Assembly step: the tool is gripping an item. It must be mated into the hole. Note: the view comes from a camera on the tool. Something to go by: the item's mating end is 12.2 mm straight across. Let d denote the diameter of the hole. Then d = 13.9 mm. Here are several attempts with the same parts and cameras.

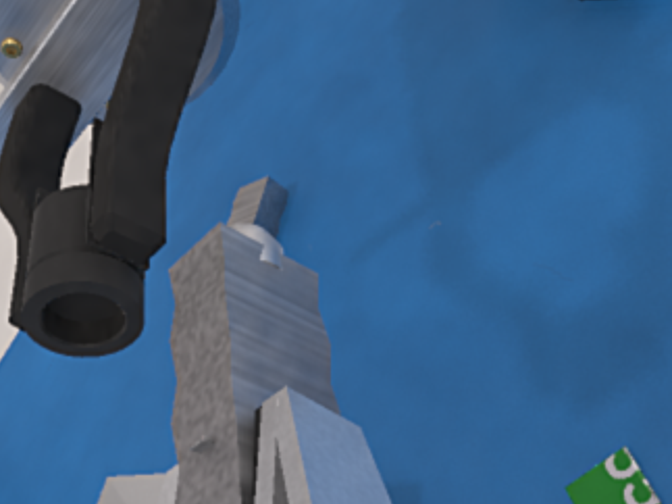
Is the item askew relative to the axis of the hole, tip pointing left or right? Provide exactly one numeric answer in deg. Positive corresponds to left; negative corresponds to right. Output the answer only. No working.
0
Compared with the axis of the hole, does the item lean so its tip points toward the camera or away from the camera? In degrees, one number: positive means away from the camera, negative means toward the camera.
0
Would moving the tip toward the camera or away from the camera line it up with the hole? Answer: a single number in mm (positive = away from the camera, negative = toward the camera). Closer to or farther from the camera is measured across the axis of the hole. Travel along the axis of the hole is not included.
23.4

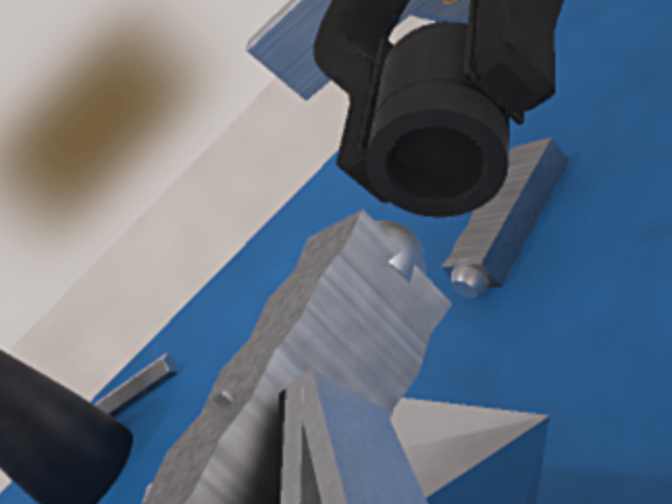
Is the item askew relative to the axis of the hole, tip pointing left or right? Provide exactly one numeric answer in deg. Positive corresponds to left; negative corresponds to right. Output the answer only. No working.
-15
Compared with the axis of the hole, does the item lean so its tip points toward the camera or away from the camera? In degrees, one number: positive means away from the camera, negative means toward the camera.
-1
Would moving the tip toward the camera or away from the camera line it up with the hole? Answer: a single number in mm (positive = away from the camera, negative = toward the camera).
-4.6

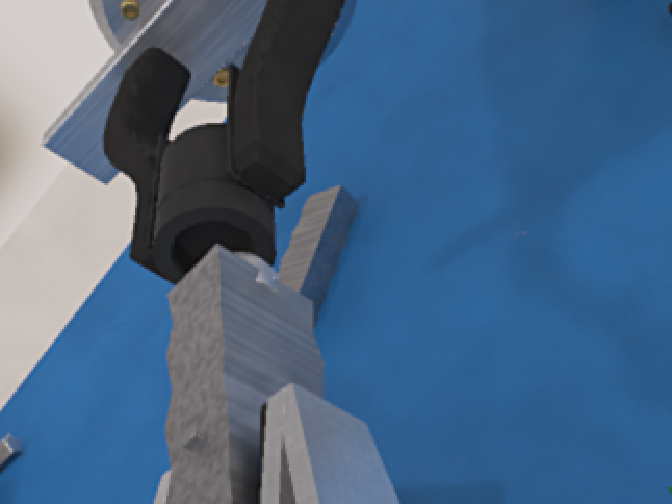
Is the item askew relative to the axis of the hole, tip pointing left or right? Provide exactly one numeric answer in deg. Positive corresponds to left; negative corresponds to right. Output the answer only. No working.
3
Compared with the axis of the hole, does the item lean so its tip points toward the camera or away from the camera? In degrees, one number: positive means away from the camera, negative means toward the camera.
5
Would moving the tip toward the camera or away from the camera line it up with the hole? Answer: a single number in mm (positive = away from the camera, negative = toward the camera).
5.6

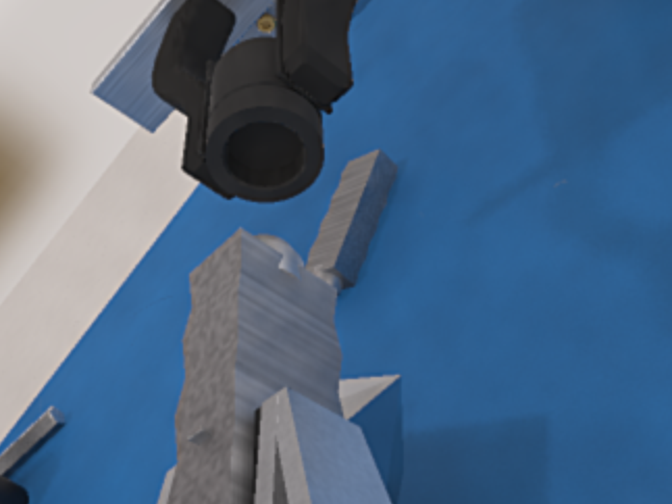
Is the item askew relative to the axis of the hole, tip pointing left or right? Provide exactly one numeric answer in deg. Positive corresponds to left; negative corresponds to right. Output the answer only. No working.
0
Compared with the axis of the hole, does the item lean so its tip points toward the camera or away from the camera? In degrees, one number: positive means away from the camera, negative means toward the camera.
0
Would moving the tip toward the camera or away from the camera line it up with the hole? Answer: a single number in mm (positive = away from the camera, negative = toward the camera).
0.4

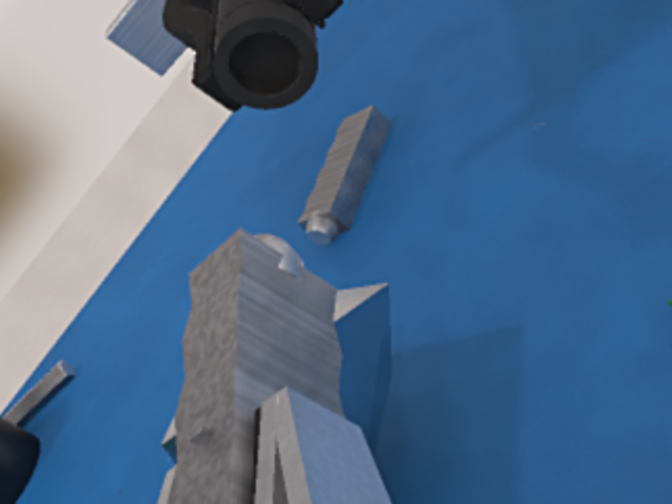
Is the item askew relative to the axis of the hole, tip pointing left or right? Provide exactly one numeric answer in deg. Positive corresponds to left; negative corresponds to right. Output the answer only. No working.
0
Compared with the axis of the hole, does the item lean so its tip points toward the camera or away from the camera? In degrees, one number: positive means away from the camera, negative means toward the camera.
0
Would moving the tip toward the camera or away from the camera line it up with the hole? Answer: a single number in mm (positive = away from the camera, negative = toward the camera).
0.0

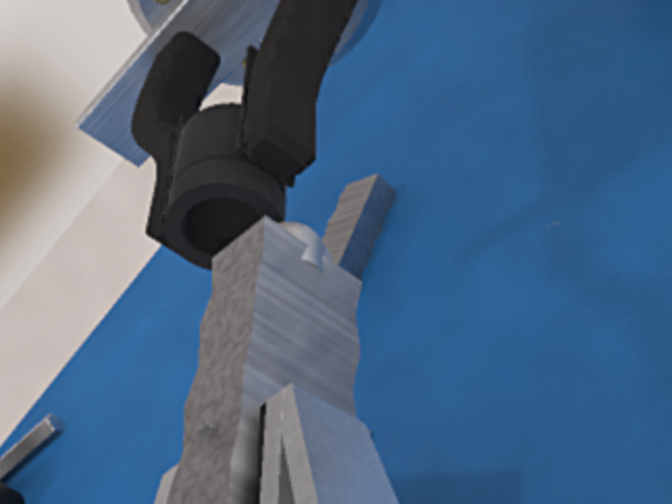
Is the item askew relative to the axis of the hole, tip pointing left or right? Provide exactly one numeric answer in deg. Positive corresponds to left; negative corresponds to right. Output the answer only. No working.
-3
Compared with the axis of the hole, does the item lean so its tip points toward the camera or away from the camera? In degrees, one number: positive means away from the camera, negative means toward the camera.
-2
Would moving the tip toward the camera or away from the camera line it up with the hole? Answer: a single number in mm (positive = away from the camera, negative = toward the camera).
12.1

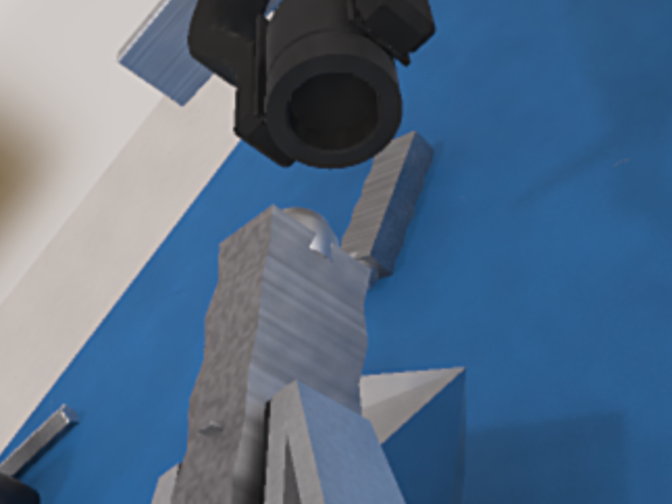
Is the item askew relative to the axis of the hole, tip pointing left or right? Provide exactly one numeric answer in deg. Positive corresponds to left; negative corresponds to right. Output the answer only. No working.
-7
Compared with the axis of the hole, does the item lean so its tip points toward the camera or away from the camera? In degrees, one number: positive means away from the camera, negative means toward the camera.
-7
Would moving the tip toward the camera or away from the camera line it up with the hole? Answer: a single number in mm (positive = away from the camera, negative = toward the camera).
-9.2

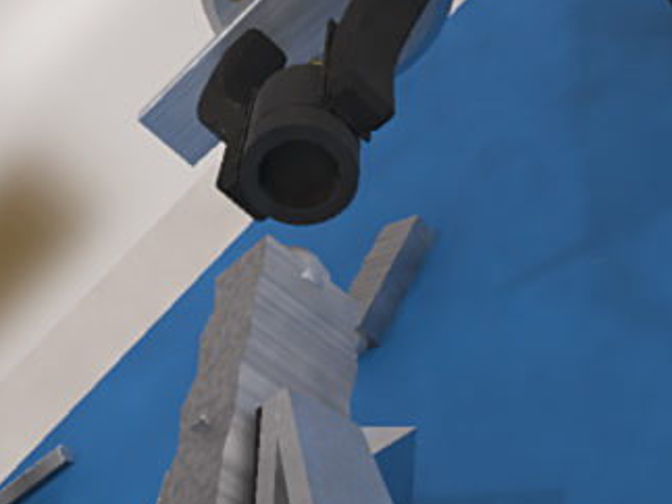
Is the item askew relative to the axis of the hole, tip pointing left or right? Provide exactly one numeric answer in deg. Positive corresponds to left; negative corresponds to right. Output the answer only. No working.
-1
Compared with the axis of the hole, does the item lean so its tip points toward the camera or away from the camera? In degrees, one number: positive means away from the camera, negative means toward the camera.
-1
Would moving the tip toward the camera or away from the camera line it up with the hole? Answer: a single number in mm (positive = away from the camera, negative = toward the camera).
-1.5
